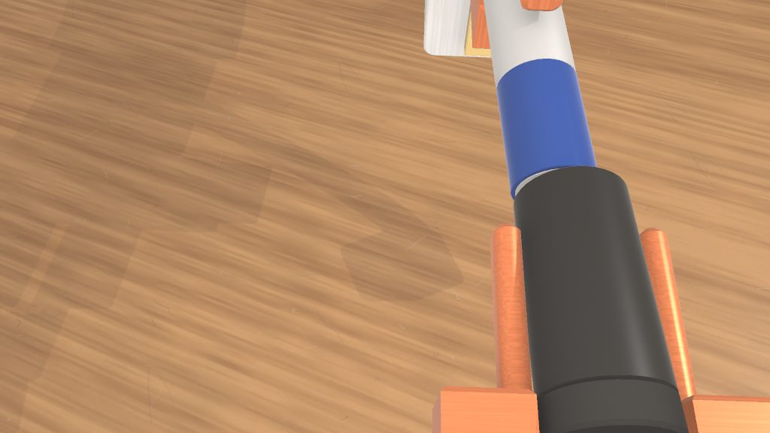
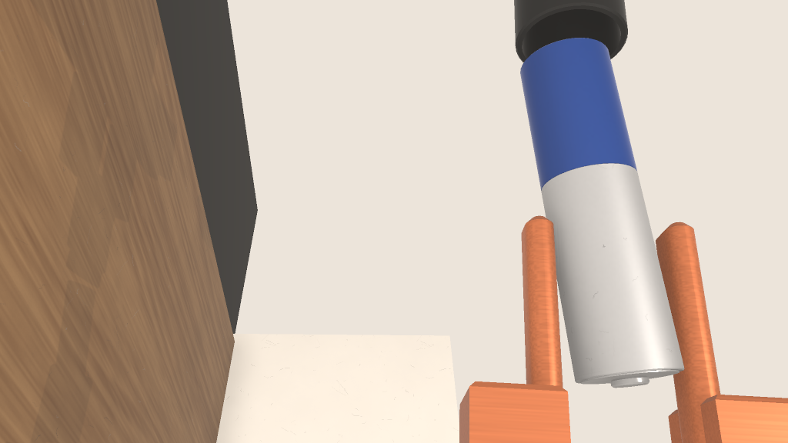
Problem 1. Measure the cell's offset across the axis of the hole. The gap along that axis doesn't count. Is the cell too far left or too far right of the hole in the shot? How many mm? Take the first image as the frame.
Left, 2.5 mm
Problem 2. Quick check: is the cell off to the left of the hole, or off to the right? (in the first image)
It's off to the left.
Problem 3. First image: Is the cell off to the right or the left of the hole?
It's off to the left.
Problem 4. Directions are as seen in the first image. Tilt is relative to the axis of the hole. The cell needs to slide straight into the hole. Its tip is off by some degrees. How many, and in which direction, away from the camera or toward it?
8.5 degrees, away from the camera.
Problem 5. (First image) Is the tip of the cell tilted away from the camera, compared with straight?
Yes
